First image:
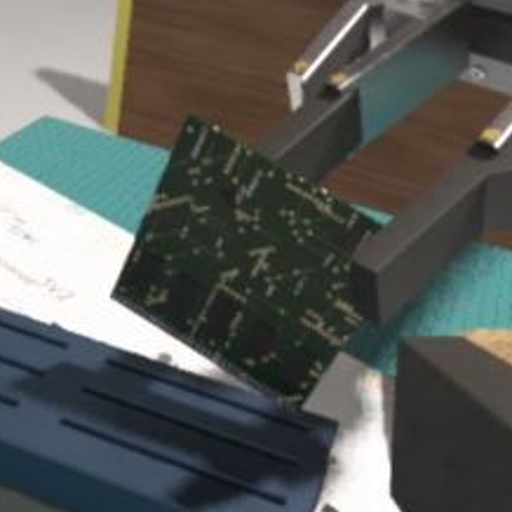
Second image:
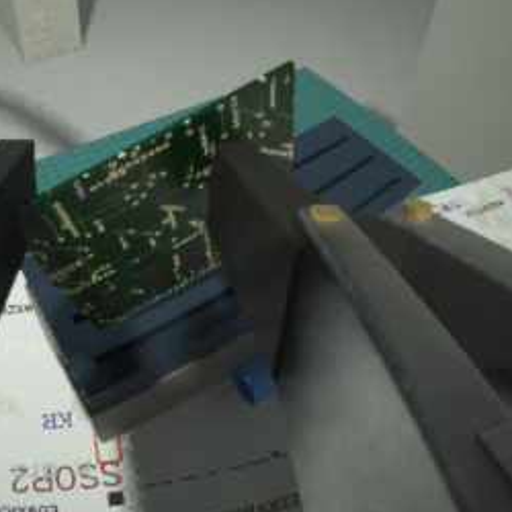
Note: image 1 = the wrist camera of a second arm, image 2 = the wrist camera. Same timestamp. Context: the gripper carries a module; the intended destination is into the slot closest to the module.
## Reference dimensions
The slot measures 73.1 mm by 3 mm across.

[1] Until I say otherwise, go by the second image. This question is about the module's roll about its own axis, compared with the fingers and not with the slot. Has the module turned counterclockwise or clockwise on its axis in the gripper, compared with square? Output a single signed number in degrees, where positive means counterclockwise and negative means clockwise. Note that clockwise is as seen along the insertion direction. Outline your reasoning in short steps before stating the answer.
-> Across its bottom, its midline runs from (103, 327) to (283, 223)
Square in the fingers, that would run from (94, 288) to (301, 259)
So it's rolled about 25° counterclockwise
Answer: +25

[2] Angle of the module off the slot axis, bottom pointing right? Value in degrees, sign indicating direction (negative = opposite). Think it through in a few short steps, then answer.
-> Bottom at (196, 276)
50 mm back along its center line: (172, 190)
If it were straight, that would be at (211, 165)
The difference has a component of 35.1 px left
At about 4.14 px/mm, that's 35.1 / 4.14 = 8.5 mm
Its upper end leans asin(8.5 / 50) = 10° that way, so its bottom points right
Answer: +10

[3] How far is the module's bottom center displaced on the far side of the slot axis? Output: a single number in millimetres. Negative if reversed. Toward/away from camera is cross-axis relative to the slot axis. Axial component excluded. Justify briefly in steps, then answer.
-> The second image: bottom at (196, 276), slot at (190, 313)
The first image: bottom at (201, 354), slot at (204, 393)
Let g be the gap along the axis, d the offset away from the second image's camera, and s the offset to the right in the second image
s ≈ 0.3 mm
In the second image it looks 12.2 mm out along the axis: 0.48 g + 0.88 d = 12.2
In the first image it looks 11.9 mm out along the axis: 0.78 g - 0.39 d + 0.48 s = 11.9
Solving: g = 17.3 mm, d = 4.4 mm
Answer: +4.4

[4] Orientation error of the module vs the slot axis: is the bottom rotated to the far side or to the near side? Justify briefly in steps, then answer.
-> Bottom at (196, 276)
50 mm back along its center line: (172, 190)
If it were straight, that would be at (211, 165)
The difference has a component of 24.8 px to the near side
At about 2.93 px/mm, that's 24.8 / 2.93 = 8.5 mm
Its upper end leans asin(8.5 / 50) = 10° that way, so its bottom points to the far side
Answer: Far side

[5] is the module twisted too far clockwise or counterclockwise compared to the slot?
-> clockwise

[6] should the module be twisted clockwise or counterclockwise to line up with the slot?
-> counterclockwise
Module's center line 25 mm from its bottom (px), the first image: (232, 297)
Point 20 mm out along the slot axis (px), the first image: (214, 345)
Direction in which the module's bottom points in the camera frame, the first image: [-0.35, 0.74, 0.57]
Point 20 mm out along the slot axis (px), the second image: (194, 283)
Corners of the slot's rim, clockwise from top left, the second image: (94, 357), (267, 264), (272, 269), (98, 364)
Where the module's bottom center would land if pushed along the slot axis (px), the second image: (193, 302)
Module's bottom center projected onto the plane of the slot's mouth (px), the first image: (192, 395)

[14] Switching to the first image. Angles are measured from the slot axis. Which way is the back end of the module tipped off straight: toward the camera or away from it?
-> The back end is tipped toward the camera.
